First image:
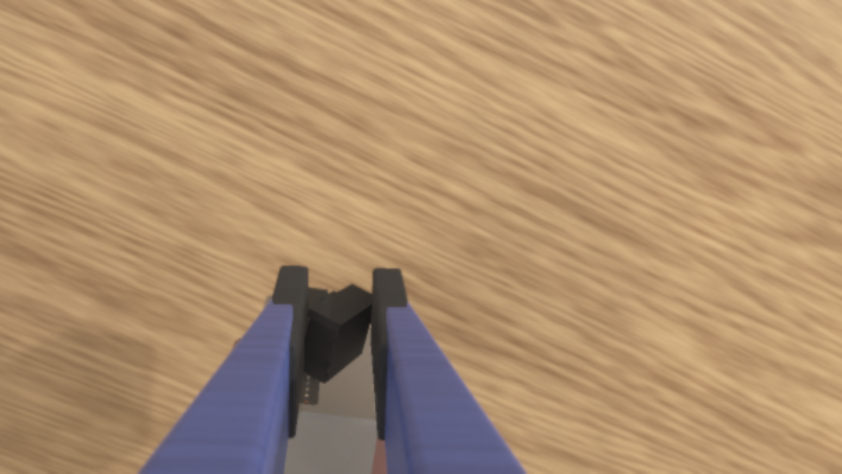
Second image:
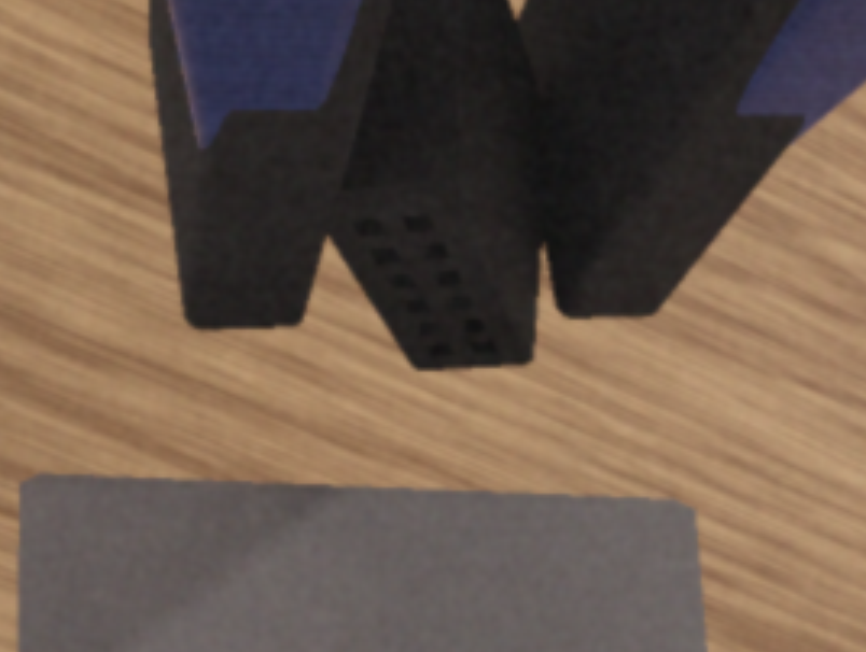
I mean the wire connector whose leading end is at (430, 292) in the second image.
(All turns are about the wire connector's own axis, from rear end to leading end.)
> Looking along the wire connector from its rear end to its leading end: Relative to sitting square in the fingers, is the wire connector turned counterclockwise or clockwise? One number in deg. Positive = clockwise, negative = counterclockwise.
29.2
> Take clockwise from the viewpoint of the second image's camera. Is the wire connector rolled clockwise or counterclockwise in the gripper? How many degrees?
counterclockwise, 29.2°
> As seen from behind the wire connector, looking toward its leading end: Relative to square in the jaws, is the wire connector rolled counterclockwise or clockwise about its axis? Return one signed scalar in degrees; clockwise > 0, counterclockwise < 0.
29.2
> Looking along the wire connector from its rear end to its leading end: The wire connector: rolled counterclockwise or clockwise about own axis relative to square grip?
clockwise
